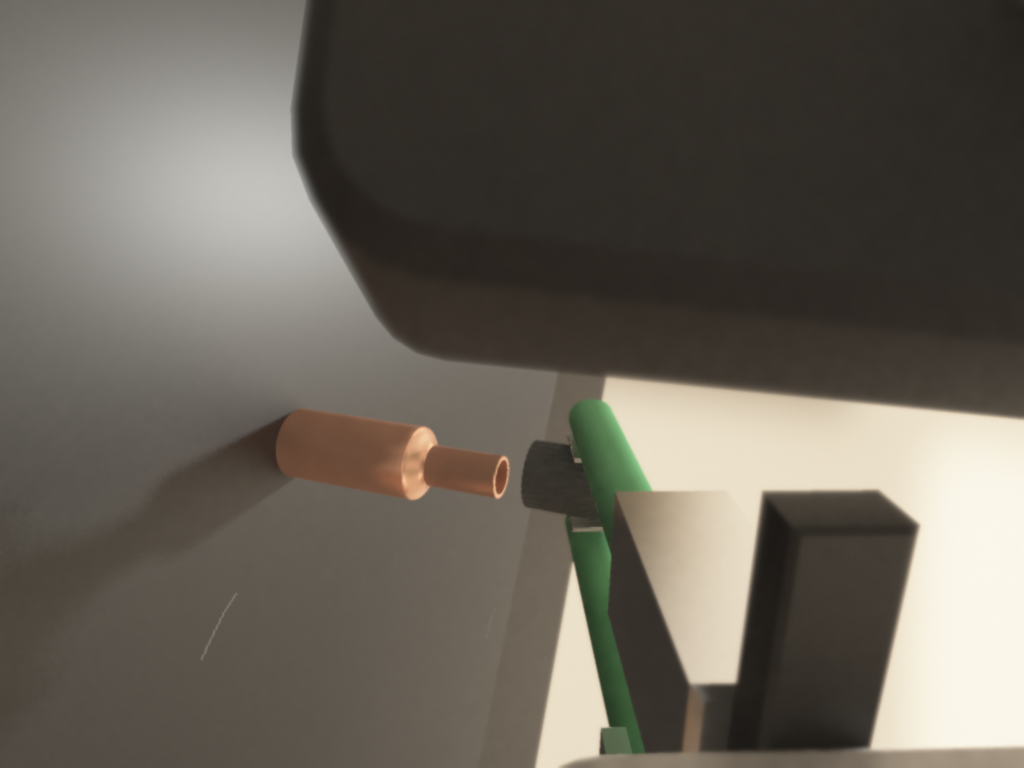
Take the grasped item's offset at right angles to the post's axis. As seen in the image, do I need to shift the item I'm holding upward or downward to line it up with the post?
downward
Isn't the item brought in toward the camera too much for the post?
No
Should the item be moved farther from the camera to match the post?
No
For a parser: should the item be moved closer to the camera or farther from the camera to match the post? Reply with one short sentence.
It should be moved closer to the camera.
